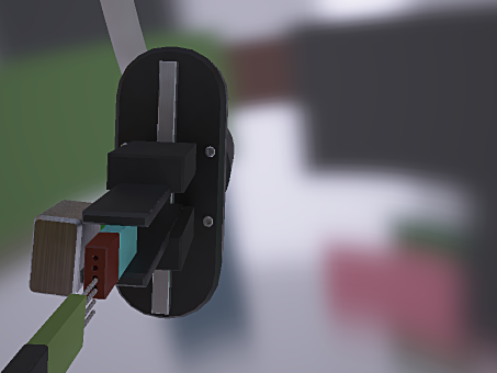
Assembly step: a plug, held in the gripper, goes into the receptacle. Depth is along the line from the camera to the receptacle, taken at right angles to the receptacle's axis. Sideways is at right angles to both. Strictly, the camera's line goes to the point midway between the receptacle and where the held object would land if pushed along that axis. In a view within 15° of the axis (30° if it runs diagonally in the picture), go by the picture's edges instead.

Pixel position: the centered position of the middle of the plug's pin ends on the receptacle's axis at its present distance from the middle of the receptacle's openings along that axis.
[81, 289]
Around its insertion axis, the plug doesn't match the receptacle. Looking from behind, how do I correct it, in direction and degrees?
Counter-clockwise by 3.1°
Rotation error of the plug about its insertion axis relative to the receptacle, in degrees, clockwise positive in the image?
+3.1
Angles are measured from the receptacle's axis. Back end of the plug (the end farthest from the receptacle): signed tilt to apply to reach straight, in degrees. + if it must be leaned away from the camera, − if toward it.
-2.3°
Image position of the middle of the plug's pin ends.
[94, 296]
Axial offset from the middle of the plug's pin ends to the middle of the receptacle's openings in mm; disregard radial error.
6.5 mm
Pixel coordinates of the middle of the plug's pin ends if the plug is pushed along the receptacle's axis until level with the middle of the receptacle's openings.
[106, 279]
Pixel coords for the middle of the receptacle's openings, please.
[94, 273]
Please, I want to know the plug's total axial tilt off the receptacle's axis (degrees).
2.4
